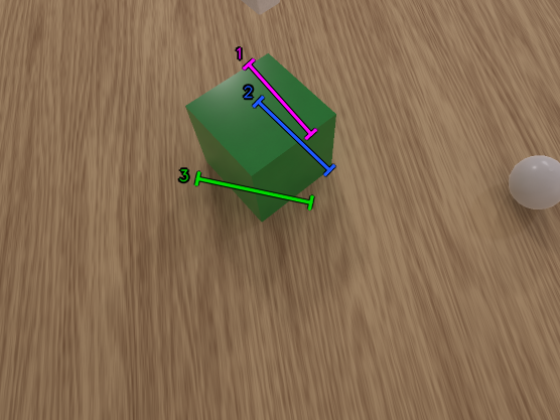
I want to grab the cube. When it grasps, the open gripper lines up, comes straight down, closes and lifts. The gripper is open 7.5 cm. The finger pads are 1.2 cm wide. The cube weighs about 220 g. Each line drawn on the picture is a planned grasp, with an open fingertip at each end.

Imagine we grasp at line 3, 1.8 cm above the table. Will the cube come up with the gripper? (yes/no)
no
